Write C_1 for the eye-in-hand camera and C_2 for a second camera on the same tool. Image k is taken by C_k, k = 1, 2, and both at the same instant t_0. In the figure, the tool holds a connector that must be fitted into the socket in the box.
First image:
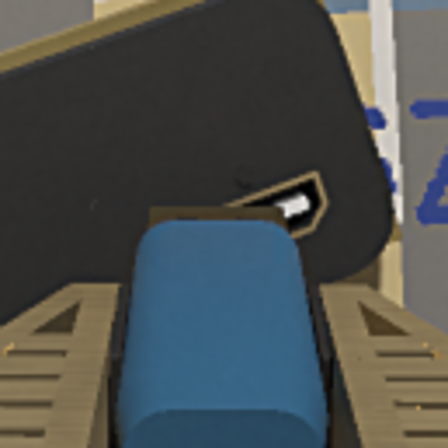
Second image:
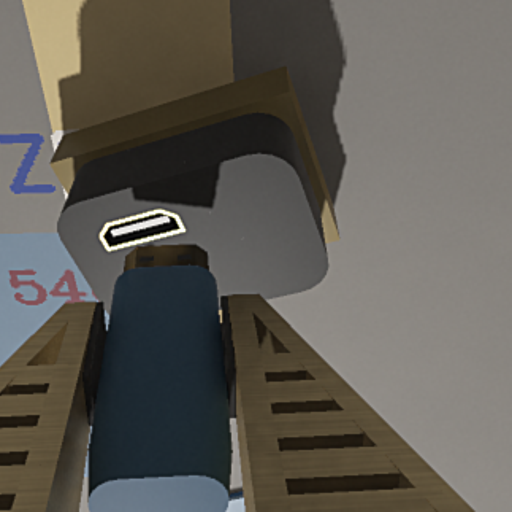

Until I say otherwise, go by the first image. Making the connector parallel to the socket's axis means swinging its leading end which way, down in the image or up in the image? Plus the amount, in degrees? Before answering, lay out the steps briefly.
Leading end at (216, 227)
30 mm back along its center line: (220, 356)
If it were straight, that would be at (254, 293)
The difference has a component of 63.9 px down in the image
At about 12.67 px/mm, that's 63.9 / 12.67 = 5.0 mm
Its tail end leans asin(5.0 / 30) = 10° that way, so its leading end points up in the image
So: 10° down

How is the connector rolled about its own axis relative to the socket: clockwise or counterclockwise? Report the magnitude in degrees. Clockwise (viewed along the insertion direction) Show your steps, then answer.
Across its leading end, its midline runs from (150, 226) to (283, 227)
Matched to the socket, that would run from (153, 248) to (279, 206)
So it's rolled about 19° clockwise
So: 19° clockwise

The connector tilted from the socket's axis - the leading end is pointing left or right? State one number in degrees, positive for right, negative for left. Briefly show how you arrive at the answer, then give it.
Leading end at (216, 227)
30 mm back along its center line: (220, 356)
If it were straight, that would be at (254, 293)
The difference has a component of 34.0 px left
At about 11.84 px/mm, that's 34.0 / 11.84 = 2.9 mm
Its tail end leans asin(2.9 / 30) = 6° that way, so its leading end points right
So: 6

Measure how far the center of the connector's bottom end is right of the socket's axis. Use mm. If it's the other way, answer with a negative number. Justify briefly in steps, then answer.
Leading end at (216, 227), socket at (260, 221)
Gap along the axis ≈ 6.3 mm
Pushed straight in, it lands at (210, 216)
Its miss has a component of 50.2 px left
Scale that way ≈ 9.04 px/mm
Offset = 50.2 / 9.04 = 5.6 mm
So: -5.6
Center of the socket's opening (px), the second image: (139, 228)
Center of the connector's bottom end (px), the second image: (166, 255)
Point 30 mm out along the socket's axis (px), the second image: (109, 368)
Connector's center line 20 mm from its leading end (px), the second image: (164, 332)
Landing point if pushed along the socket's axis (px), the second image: (170, 231)
